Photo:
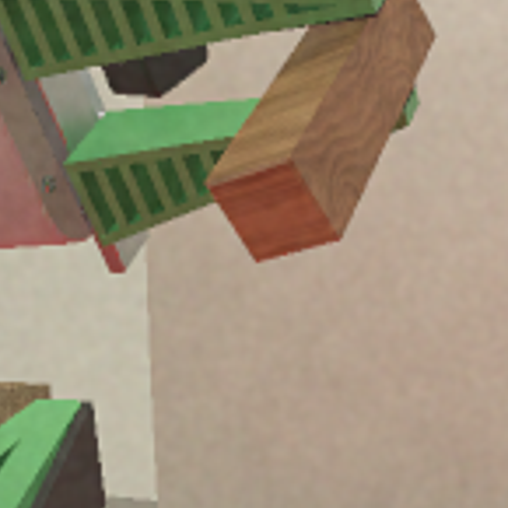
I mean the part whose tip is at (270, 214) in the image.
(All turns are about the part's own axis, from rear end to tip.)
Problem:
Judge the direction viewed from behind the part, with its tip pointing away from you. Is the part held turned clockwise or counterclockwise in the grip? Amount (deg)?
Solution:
Clockwise, 12°

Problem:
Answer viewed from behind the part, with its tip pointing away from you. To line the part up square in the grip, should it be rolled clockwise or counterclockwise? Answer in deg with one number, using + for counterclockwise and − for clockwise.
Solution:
12
